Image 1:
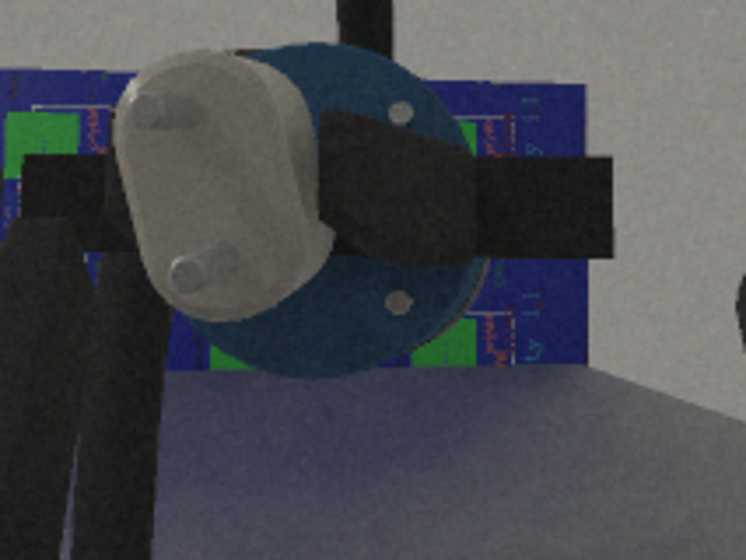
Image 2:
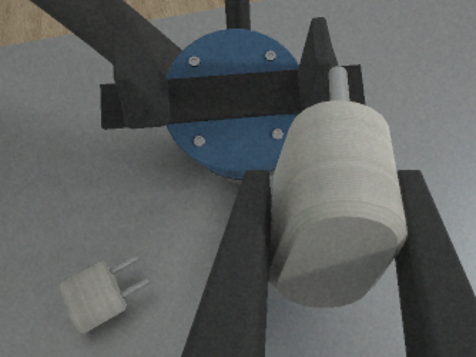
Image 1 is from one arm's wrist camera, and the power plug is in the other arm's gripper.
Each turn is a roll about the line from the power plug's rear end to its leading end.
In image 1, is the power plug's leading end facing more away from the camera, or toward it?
toward
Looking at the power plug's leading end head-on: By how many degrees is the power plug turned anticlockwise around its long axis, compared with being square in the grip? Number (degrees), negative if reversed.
15
